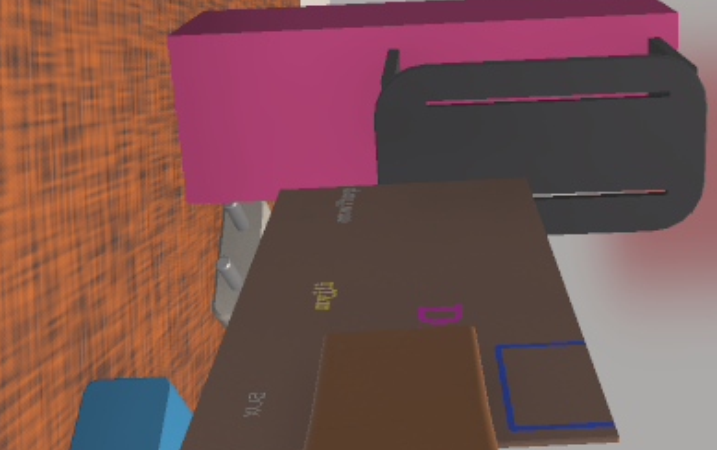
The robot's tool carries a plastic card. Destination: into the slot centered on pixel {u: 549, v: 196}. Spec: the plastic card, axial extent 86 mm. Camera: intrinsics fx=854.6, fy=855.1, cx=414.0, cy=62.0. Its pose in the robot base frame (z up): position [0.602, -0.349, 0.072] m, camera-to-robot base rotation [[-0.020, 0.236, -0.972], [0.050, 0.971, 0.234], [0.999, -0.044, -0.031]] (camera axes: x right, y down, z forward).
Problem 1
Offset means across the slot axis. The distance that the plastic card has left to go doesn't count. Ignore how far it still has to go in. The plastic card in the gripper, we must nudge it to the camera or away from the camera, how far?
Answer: Away from the camera, 10.9 mm.

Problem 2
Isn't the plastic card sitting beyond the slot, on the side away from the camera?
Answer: No

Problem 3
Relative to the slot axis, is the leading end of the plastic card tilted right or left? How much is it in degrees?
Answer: Left, 1 degree

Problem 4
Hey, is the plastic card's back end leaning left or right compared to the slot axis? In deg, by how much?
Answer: Right, 1 degree

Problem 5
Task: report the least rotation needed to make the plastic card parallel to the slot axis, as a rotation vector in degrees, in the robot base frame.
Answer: [0, 1, 0]

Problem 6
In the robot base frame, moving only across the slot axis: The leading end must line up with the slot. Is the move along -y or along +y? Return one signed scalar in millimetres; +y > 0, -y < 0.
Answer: 7.8

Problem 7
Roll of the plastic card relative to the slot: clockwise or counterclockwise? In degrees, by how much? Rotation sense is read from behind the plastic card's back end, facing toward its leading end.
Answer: 0 degrees

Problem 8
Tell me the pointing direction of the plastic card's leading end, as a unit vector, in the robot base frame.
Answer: [-1.00, 0.00, -0.03]

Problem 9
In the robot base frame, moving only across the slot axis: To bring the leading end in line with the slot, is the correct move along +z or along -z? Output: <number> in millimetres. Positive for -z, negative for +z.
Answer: -33.0

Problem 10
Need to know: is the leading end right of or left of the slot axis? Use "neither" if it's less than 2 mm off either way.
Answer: Left

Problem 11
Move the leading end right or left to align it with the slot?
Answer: Right

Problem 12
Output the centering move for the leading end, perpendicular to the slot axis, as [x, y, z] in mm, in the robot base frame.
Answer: [0.0, 7.8, 33.0]

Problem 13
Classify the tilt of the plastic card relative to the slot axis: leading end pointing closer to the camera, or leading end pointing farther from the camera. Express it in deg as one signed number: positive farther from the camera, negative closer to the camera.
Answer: 0
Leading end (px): (402, 185)
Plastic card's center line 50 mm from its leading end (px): (400, 300)
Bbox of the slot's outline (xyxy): [435, 189, 663, 203]
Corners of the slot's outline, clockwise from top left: (435, 198), (663, 189), (663, 195), (435, 203)
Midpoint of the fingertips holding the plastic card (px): (401, 362)
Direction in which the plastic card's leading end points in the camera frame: [-0.01, -0.24, 0.97]
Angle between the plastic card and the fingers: 3 degrees
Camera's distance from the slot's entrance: 20.2 cm
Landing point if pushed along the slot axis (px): (404, 170)
